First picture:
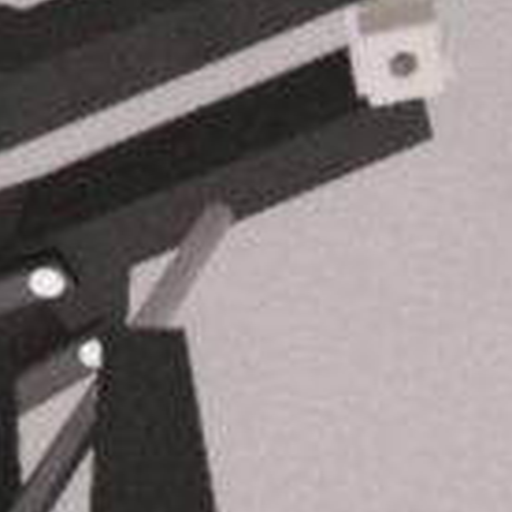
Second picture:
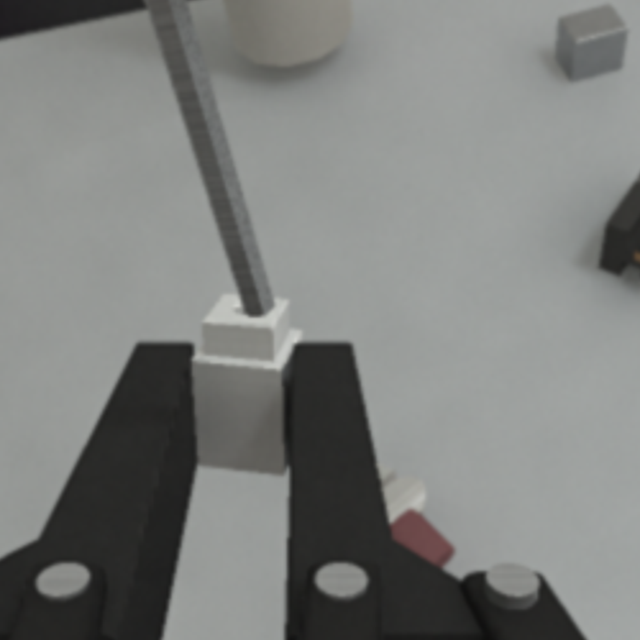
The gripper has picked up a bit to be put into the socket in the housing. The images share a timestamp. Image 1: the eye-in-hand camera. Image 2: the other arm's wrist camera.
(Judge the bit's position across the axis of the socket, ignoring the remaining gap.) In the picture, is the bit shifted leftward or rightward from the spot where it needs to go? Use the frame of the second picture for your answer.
It's shifted rightward.

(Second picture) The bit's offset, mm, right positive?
2 mm

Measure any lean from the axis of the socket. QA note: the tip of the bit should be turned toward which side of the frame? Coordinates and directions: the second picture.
Left

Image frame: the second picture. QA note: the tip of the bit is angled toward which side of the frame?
Right

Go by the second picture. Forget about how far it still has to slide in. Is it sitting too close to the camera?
Yes

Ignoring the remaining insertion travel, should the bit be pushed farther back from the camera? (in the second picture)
Yes.

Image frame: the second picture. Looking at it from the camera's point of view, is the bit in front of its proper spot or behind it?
front

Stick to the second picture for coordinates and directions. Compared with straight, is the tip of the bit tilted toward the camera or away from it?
The tip is tilted 13° away from the camera.

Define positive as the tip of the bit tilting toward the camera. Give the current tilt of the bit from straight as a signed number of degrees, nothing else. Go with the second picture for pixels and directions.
-13

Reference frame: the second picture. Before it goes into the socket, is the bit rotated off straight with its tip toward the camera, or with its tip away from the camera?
It's rotated with its tip away from the camera.
